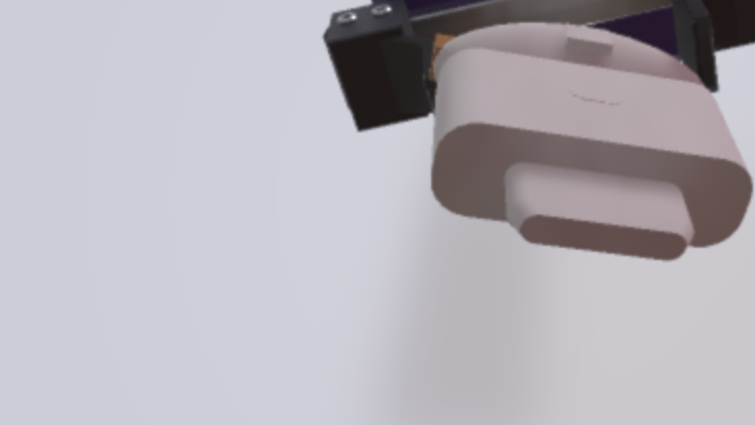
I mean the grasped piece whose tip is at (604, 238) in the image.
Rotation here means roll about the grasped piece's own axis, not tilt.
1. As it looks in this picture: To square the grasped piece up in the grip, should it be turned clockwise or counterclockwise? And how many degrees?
counterclockwise, 23 deg
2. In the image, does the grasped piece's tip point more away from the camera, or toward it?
toward
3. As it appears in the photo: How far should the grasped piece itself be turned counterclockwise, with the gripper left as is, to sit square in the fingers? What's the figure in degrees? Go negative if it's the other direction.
23
